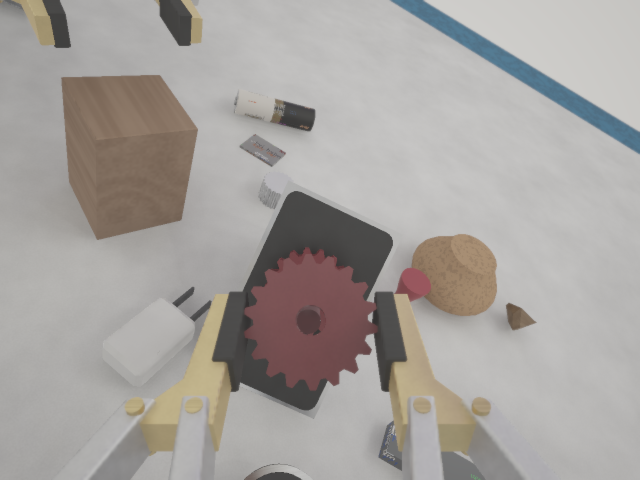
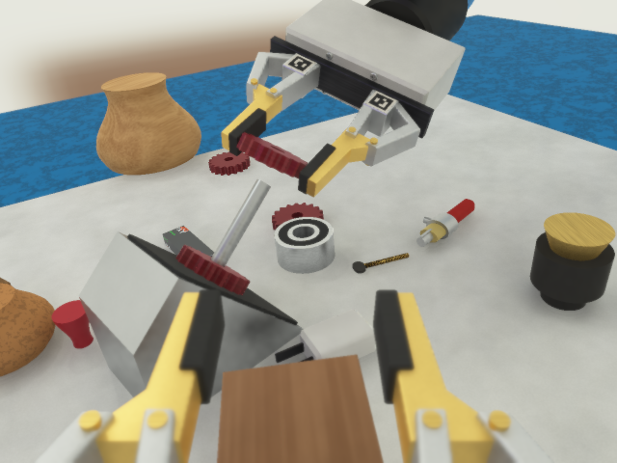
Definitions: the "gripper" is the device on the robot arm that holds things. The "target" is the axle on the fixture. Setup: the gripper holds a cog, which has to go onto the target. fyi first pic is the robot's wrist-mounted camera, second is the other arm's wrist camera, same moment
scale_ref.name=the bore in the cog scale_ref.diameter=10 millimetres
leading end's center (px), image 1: [311, 320]
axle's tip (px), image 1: [308, 321]
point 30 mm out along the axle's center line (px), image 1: [308, 347]
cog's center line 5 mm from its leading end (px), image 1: [310, 320]
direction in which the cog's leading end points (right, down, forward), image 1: [0.00, 0.20, 0.98]
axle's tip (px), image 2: [264, 183]
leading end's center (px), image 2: [271, 163]
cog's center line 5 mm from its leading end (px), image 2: [274, 155]
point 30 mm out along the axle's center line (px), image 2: [289, 139]
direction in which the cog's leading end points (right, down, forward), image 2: [-0.44, 0.88, 0.20]
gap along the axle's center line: 12.0 mm
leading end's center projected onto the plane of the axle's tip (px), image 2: [260, 180]
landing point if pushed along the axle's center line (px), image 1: [311, 312]

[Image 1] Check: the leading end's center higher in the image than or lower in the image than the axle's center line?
higher

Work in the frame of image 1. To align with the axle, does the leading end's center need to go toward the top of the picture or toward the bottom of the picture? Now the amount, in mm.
down, 3.5 mm

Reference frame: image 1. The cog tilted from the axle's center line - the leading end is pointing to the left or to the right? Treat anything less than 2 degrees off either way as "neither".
neither

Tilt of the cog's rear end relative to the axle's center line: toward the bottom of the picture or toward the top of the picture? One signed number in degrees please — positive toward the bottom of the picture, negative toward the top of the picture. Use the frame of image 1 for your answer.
-16

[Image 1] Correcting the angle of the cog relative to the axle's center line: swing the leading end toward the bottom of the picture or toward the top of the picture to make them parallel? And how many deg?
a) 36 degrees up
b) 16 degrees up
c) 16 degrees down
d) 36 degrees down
b
